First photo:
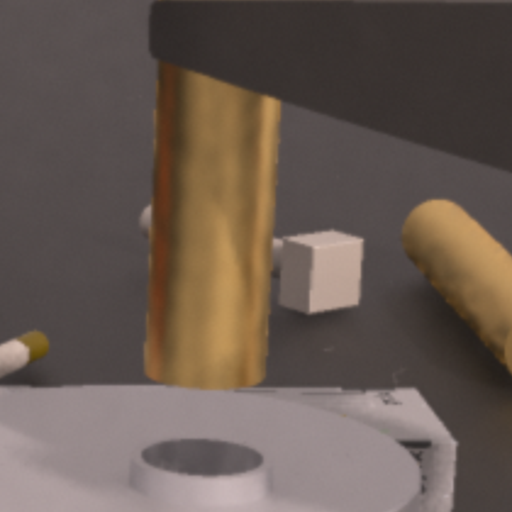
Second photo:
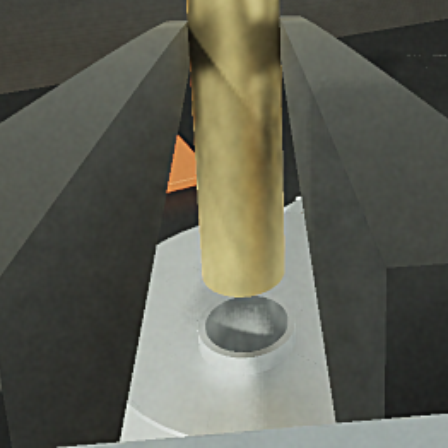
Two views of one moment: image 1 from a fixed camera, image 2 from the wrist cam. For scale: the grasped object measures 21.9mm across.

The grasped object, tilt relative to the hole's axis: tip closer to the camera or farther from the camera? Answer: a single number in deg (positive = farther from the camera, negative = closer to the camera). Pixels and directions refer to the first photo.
0
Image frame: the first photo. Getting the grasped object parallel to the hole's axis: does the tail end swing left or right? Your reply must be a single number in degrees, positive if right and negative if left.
0
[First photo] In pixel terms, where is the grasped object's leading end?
[204, 373]
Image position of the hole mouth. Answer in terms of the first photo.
[202, 457]
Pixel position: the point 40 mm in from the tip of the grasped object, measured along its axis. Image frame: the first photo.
[215, 154]
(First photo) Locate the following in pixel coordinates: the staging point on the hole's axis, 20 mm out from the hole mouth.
[207, 351]
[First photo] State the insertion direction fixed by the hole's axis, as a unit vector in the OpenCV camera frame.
[-0.04, 0.95, 0.32]
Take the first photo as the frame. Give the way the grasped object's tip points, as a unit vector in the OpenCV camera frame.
[-0.04, 0.95, 0.32]
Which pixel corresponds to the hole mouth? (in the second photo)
[246, 322]
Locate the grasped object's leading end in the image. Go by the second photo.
[243, 270]
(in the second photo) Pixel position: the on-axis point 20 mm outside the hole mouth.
[244, 257]
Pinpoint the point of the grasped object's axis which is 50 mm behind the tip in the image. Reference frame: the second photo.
[236, 92]
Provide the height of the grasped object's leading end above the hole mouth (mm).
16 mm
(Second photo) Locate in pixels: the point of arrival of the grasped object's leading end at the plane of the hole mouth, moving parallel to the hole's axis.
[246, 322]
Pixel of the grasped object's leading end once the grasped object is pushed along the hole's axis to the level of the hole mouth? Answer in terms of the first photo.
[201, 457]
